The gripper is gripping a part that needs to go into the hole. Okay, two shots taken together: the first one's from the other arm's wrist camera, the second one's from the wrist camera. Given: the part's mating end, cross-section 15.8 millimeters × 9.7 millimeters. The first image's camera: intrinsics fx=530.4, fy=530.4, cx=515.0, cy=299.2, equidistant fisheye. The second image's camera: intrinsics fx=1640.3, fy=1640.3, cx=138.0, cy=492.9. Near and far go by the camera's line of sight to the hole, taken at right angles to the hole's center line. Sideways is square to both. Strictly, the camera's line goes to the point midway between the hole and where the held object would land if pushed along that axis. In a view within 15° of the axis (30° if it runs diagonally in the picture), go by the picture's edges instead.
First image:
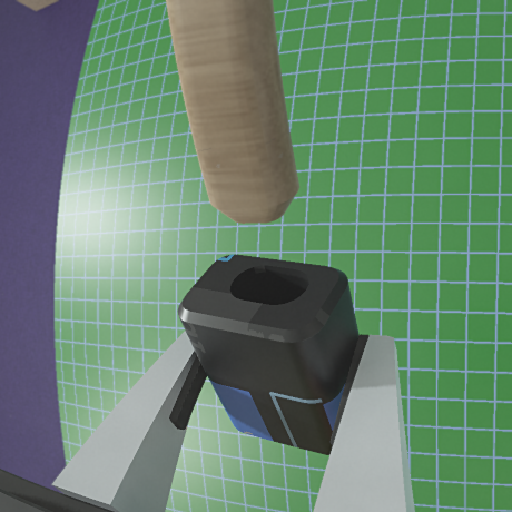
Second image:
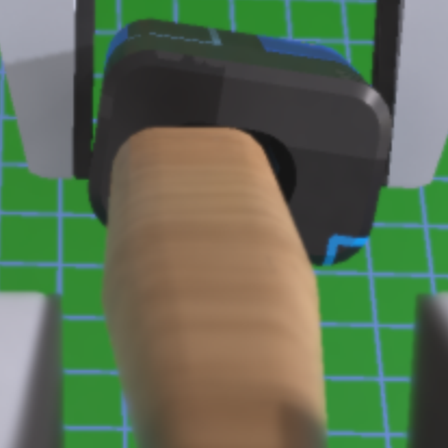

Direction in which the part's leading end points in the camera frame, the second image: [0.00, -0.37, 0.93]

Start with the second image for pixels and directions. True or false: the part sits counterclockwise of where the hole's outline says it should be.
True.

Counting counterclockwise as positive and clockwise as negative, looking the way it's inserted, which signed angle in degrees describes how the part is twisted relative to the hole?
9°
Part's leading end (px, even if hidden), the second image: (189, 168)
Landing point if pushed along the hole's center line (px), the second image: (184, 139)
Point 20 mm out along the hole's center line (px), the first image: (243, 193)
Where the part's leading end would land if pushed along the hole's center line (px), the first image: (282, 298)
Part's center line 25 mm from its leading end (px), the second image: (197, 221)
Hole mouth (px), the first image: (268, 284)
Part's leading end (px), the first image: (259, 213)
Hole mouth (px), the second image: (222, 174)

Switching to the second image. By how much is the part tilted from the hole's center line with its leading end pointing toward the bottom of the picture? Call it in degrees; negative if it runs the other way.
0
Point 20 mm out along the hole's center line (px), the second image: (232, 210)
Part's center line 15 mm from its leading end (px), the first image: (240, 130)

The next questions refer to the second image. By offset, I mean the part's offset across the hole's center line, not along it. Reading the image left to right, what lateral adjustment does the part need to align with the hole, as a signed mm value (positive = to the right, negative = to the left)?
+4.4 mm

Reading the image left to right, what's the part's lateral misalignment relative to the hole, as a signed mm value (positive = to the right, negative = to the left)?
-4.4 mm

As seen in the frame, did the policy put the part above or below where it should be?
Above

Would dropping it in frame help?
Yes
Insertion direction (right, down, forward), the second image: [0.00, -0.37, 0.93]
